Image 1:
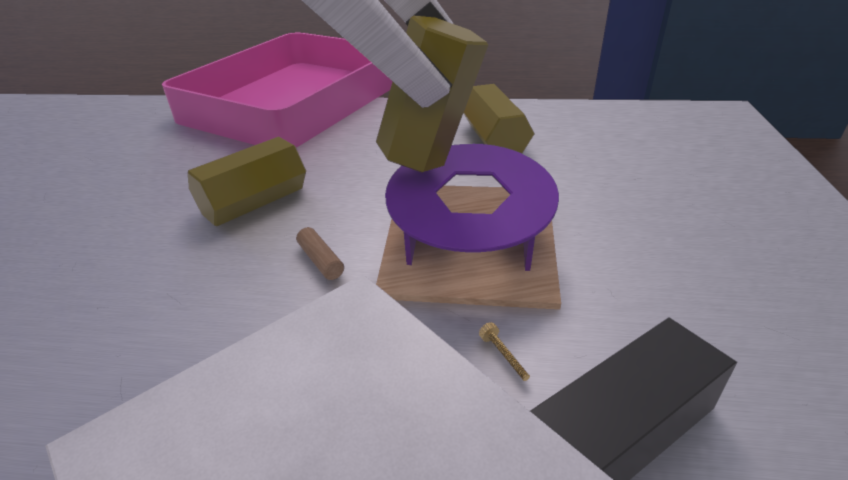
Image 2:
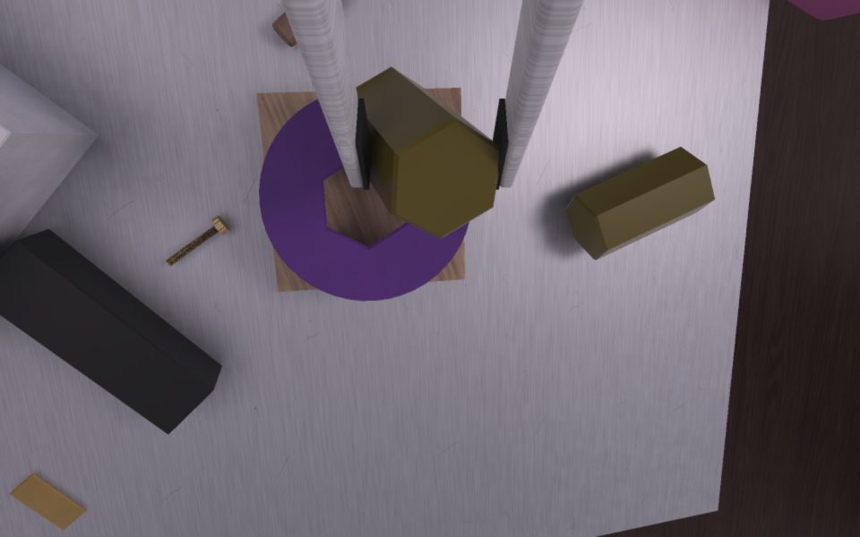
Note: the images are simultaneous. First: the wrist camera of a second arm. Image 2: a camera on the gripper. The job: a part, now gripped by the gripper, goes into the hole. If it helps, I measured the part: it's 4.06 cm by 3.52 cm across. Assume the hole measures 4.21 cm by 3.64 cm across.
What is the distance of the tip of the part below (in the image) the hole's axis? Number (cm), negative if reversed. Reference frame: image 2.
-3.7

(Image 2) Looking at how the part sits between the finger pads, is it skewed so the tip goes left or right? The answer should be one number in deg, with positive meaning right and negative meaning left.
-19

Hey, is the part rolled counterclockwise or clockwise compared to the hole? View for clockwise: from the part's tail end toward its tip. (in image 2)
clockwise

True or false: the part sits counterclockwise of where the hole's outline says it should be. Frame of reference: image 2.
False.

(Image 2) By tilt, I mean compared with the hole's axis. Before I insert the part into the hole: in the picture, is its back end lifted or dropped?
Dropped

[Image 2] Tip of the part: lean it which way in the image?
Right

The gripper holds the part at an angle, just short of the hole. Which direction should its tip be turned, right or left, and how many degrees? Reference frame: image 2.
Right, 12 degrees

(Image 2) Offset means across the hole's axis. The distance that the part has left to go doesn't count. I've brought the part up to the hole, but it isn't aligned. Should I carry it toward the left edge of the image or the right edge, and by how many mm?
The left edge, 10 mm

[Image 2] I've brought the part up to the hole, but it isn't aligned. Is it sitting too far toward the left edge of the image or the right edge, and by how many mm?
The right edge, 10 mm
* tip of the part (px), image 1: (409, 155)
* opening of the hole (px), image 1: (472, 191)
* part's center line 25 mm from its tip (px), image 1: (422, 114)
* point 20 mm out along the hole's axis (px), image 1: (473, 161)
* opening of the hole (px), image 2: (365, 202)
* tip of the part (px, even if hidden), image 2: (388, 117)
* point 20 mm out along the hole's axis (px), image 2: (366, 207)
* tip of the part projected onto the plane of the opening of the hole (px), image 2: (386, 118)
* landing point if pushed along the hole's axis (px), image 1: (410, 177)

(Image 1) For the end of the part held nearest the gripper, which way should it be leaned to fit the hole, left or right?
left

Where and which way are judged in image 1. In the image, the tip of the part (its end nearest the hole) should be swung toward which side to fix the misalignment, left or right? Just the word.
right
